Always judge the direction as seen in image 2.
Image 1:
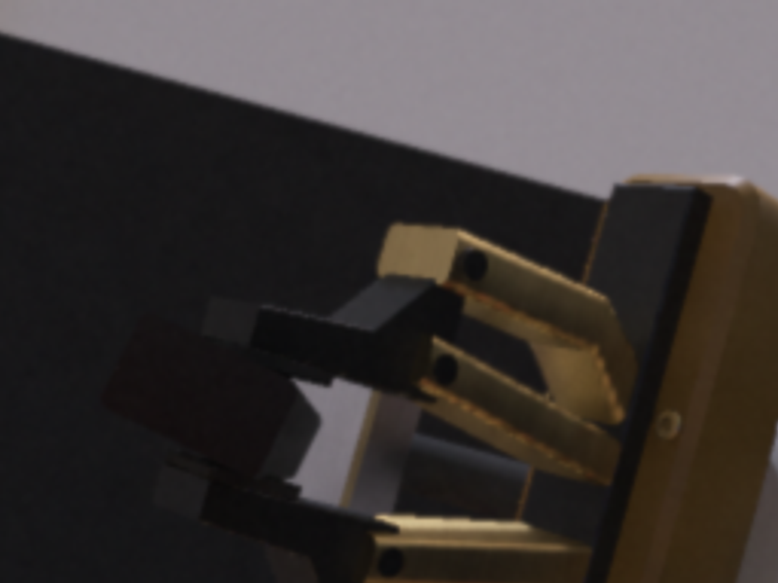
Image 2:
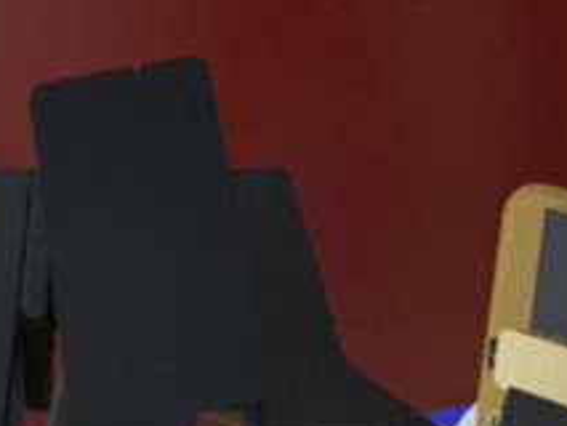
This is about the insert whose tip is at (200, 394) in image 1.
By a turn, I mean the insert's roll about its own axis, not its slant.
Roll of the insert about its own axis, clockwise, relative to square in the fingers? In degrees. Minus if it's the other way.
-10.0
